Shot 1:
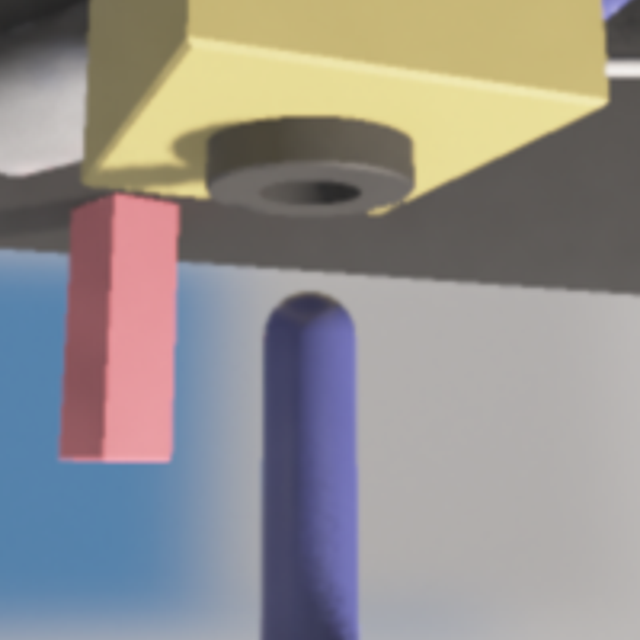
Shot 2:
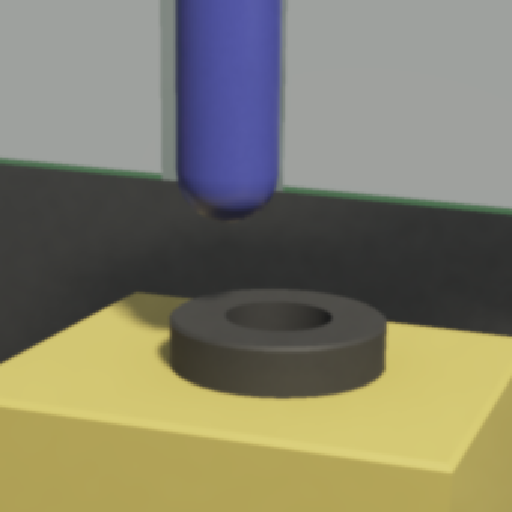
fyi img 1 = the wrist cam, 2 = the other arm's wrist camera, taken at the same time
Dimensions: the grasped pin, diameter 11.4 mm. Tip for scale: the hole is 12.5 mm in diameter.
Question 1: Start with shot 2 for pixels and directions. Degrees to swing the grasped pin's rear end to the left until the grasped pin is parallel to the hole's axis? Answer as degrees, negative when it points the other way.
0
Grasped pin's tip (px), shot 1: [309, 292]
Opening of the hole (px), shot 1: [310, 193]
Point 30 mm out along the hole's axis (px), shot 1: [310, 449]
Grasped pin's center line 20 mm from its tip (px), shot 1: [309, 458]
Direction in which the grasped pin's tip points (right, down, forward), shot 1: [0.00, -0.97, 0.23]
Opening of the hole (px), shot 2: [278, 316]
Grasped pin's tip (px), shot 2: [227, 220]
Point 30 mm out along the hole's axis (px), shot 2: [284, 49]
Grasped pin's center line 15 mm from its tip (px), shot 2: [227, 84]
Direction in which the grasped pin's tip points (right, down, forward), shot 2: [-0.04, 0.94, 0.34]
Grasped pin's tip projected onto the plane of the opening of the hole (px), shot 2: [226, 315]
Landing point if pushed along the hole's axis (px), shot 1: [309, 205]
